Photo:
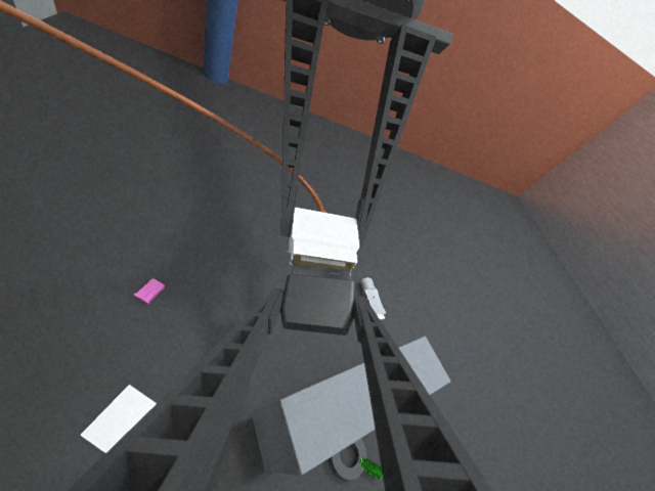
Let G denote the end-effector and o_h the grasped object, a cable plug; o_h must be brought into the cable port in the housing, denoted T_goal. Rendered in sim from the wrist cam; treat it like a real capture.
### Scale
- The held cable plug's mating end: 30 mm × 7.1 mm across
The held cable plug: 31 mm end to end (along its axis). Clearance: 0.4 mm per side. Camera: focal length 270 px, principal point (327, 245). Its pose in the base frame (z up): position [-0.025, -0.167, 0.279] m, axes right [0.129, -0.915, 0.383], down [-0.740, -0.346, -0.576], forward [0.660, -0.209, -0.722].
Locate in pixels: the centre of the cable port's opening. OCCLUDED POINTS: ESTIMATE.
(323, 263)

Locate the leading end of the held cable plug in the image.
(322, 270)

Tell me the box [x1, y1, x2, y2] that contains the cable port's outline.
[293, 255, 353, 271]

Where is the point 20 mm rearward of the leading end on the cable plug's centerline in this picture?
(318, 306)

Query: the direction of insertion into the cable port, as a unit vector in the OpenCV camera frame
[-0.01, -0.78, 0.62]

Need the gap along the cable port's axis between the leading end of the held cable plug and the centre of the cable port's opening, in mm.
3

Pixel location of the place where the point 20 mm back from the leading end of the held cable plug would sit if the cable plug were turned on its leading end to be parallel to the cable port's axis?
(322, 305)

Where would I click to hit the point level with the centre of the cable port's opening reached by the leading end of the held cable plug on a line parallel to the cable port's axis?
(322, 266)

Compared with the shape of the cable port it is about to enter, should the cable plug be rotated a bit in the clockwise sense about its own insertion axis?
Yes

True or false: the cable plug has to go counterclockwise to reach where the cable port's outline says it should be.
False.

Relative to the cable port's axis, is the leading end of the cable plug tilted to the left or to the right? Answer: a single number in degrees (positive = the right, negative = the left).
6

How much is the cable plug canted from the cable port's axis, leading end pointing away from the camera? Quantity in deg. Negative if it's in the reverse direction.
-1

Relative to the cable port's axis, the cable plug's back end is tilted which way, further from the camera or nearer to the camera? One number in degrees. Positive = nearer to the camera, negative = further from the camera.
-1

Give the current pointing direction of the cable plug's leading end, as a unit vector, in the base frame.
[1.00, 0.07, 0.06]

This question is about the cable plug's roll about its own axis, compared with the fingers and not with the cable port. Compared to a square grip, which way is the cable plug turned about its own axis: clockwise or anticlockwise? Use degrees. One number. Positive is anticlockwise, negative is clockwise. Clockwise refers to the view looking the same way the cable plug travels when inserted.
0

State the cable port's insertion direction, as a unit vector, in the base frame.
[0.99, 0.15, 0.00]

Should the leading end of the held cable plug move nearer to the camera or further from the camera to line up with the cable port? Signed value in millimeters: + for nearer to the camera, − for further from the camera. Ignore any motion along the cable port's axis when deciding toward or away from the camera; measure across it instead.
3

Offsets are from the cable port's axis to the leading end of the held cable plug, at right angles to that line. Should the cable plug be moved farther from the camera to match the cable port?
No
